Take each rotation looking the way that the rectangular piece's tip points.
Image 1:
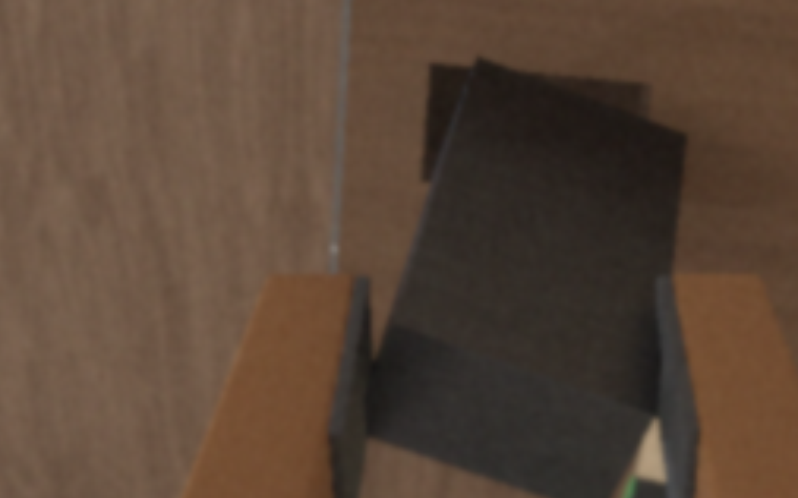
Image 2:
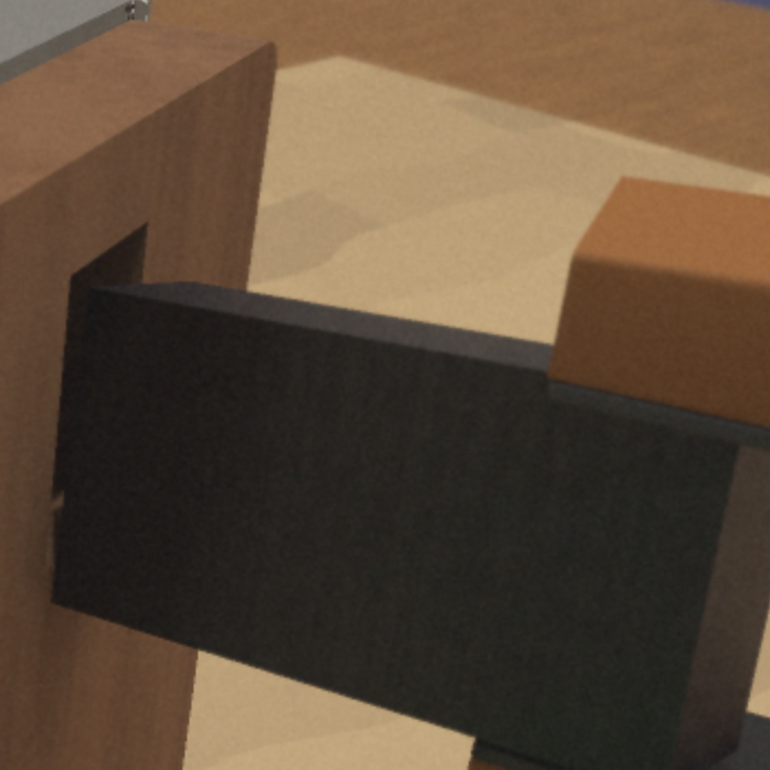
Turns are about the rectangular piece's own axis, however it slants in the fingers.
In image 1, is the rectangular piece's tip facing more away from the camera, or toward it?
away

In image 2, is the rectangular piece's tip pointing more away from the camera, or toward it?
away

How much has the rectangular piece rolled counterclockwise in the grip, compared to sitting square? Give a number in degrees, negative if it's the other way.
-19
